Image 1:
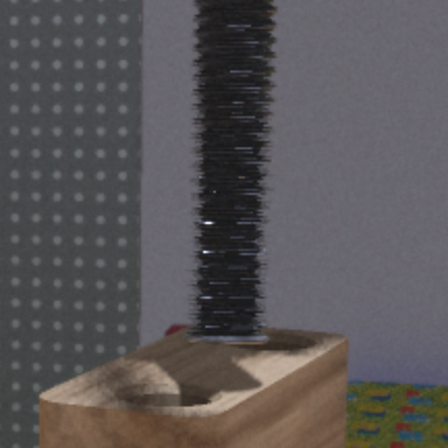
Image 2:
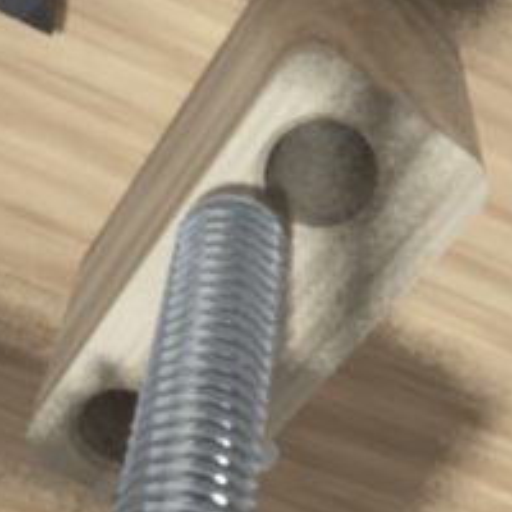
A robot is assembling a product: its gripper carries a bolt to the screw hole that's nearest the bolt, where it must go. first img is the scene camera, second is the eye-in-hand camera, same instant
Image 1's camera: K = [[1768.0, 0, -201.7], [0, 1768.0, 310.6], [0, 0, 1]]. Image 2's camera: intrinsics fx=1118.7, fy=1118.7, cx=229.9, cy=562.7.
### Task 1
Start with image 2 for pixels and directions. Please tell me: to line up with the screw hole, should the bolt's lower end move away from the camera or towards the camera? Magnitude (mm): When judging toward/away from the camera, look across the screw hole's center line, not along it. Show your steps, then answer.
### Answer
Image 2: leading end at [233, 239], screw hole at [320, 180]
Image 1: leading end at [226, 341], screw hole at [168, 394]
Let g be the gap along the axis, d the offset away from image 2's camera, and s the offset to the right in image 2
s ≈ -14.7 mm
In image 2 it looks 9.8 mm out along the axis: 0.43 g + 0.9 d + 0.07 s = 9.8
In image 1 it looks 12.7 mm out along the axis: 0.97 g + 0.22 d - 0.04 s = 12.7
Solving: g = 10.9 mm, d = 6.8 mm
So: towards, 6.8 mm

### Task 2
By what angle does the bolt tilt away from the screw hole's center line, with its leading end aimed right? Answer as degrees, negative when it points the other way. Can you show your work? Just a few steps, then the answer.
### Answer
Leading end at [233, 239]
50 mm back along its center line: [196, 443]
If it were straight, that would be at [210, 410]
The difference has a component of 12.7 px left
At about 6.8 px/mm, that's 12.7 / 6.8 = 1.9 mm
Its rear end leans asin(1.9 / 50) = 2° that way, so its leading end points right
So: 2

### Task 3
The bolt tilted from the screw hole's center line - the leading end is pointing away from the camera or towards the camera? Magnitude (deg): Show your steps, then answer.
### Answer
If it were straight, the bolt would be seen about 29° from end-on
It's seen about 36° from end-on
Its rear end leans 36 - 29 = 7° away from the camera, so its leading end points towards the camera
So: towards, 7°

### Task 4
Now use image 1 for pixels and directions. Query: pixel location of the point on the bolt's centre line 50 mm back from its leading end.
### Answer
[232, 128]

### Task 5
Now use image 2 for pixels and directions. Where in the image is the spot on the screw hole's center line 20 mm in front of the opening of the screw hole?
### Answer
[319, 235]

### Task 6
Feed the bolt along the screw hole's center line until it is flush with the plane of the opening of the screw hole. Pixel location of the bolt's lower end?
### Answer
[236, 210]

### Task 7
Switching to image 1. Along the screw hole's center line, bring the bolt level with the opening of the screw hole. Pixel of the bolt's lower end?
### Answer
[225, 387]
